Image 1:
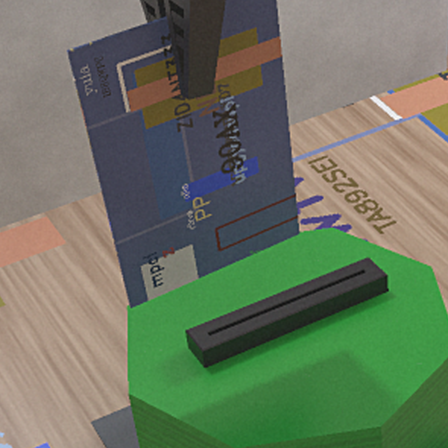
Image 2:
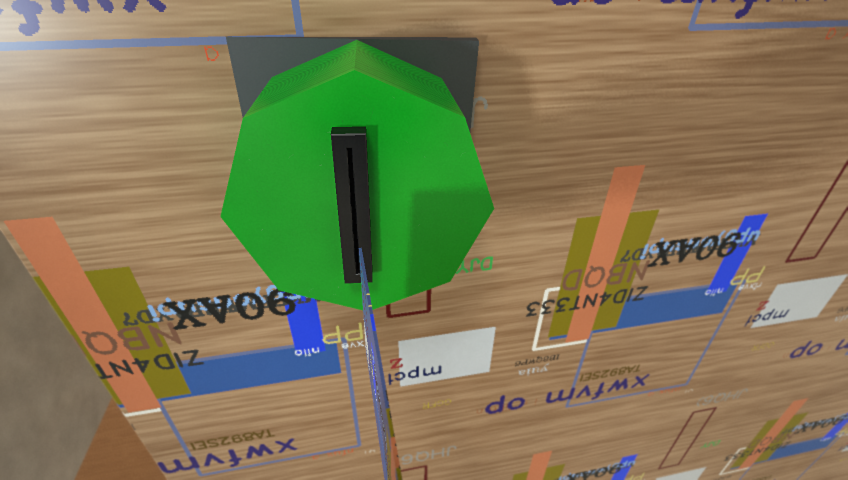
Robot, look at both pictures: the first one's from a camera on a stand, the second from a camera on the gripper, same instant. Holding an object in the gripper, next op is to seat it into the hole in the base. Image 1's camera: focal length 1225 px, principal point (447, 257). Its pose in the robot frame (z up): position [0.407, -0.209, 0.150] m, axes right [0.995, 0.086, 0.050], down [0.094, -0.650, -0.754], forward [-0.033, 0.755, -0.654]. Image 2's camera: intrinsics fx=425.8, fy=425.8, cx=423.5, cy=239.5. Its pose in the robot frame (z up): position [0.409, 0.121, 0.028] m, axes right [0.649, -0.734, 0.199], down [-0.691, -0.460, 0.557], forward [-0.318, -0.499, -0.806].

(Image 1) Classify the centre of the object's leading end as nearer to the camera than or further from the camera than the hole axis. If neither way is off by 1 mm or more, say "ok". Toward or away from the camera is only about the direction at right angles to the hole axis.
Nearer

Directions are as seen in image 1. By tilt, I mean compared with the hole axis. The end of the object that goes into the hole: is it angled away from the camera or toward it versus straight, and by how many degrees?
Away from the camera, 7.2°

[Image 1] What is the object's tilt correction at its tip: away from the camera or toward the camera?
The tip needs 7.2° toward the camera.

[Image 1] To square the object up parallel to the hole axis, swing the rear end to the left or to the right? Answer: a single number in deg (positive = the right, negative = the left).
+0.8

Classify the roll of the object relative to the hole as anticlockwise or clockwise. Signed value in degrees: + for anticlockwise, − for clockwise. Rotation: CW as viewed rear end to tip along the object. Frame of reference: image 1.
+0.3
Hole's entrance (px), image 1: (289, 301)
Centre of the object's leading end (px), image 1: (217, 269)
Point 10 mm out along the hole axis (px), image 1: (286, 275)
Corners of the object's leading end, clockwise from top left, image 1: (134, 305), (294, 234), (295, 236), (135, 307)
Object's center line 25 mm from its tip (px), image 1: (206, 204)
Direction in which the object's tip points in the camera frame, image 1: [-0.01, 0.72, 0.70]
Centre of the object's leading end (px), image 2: (363, 305)
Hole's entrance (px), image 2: (354, 217)
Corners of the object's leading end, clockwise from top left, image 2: (358, 250), (361, 250), (368, 350), (365, 350)
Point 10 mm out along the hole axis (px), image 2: (353, 231)
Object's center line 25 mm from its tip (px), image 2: (372, 362)
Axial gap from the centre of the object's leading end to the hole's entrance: 23.8 mm
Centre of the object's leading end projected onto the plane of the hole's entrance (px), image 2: (363, 265)
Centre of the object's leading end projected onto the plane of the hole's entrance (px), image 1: (226, 332)
